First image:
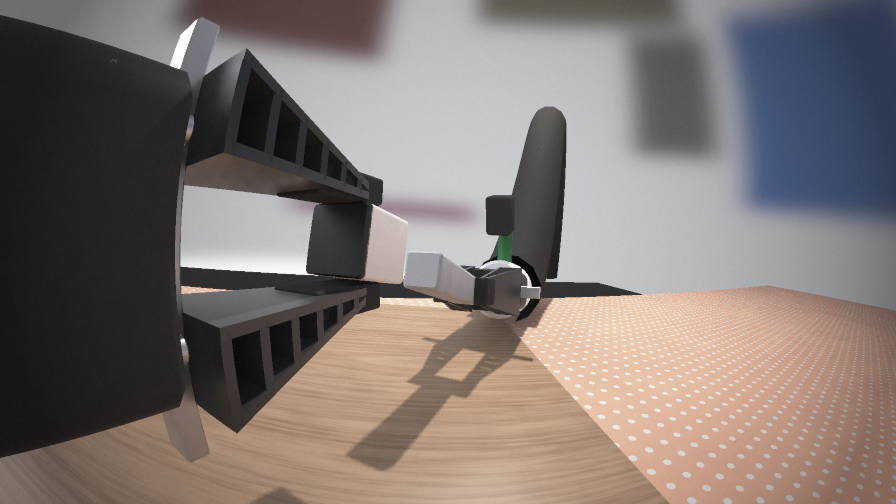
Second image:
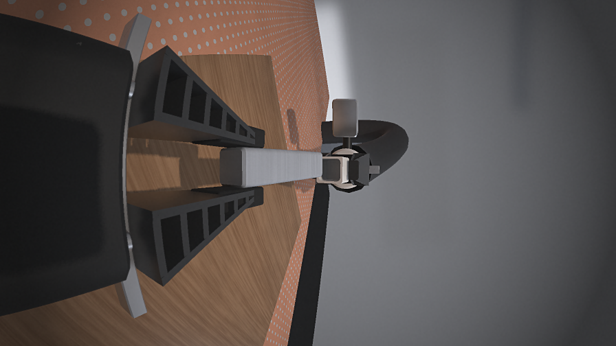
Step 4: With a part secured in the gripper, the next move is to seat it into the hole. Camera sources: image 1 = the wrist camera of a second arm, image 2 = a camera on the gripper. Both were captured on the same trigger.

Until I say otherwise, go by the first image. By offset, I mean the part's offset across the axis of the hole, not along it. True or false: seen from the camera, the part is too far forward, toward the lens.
True
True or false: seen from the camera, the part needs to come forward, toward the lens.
False
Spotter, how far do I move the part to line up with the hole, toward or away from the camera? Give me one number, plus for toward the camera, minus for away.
-5 mm
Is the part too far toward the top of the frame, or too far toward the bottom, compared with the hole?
Too far toward the bottom
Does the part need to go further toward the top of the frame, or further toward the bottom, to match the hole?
Further toward the top
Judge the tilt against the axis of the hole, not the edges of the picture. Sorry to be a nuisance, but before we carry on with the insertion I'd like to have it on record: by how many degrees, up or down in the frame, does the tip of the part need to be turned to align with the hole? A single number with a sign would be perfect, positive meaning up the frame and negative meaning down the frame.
-5°
